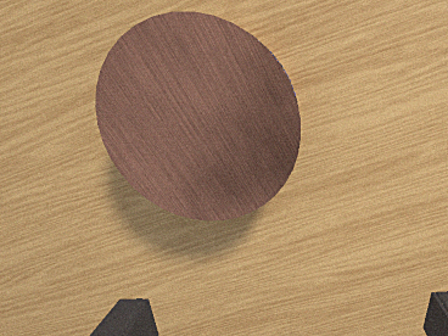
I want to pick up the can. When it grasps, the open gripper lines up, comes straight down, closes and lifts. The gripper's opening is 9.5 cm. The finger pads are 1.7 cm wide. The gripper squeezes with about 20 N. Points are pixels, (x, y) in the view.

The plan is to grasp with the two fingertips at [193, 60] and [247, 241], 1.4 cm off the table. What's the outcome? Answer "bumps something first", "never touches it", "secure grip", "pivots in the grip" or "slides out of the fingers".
bumps something first
